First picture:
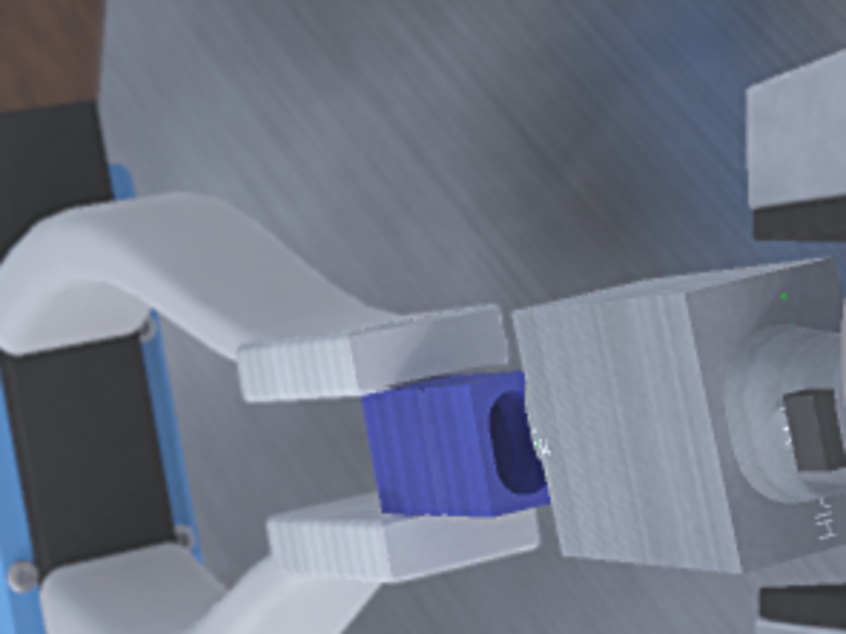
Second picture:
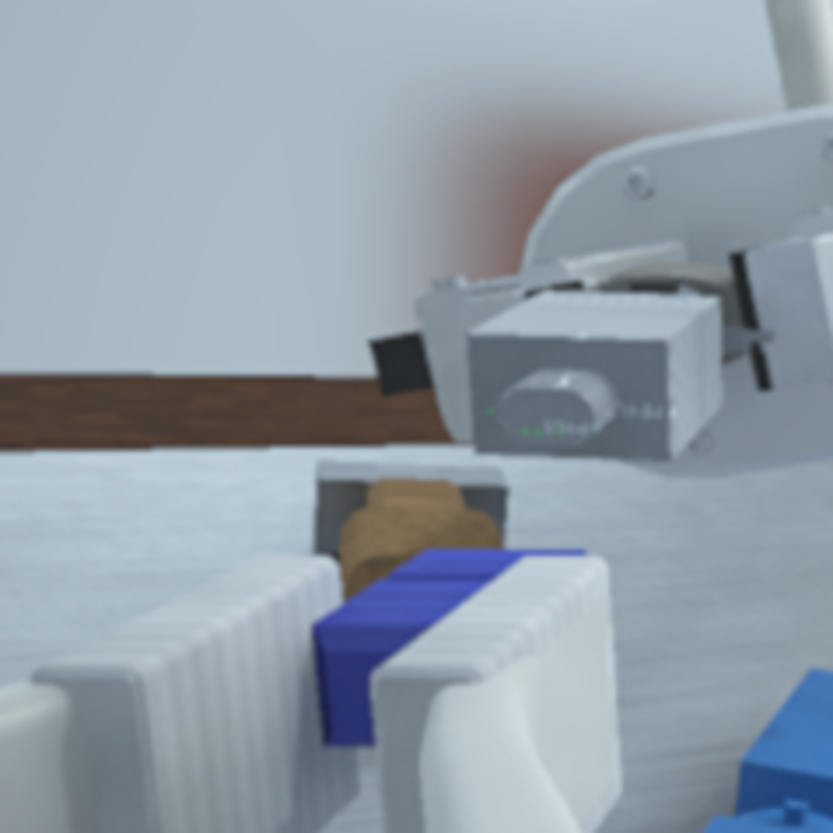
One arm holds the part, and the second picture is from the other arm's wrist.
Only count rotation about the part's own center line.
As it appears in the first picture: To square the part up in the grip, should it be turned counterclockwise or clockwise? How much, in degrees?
clockwise, 12 degrees
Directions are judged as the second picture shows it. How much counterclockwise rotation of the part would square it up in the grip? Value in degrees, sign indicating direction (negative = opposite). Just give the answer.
12
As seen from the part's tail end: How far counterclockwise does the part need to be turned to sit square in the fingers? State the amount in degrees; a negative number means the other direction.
-12
